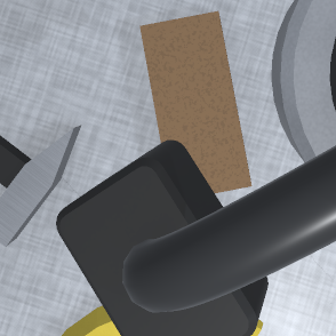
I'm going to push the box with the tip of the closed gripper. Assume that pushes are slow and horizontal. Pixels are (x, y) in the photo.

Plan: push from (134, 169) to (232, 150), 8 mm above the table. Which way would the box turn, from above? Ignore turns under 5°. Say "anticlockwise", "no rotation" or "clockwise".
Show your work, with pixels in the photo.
In the photo, it goes mostly right.
The center of mass is at (196, 104).
The push's line passes below the center of mass.
Pushing right, below the center of mass, turns it counterclockwise.
Answer: anticlockwise
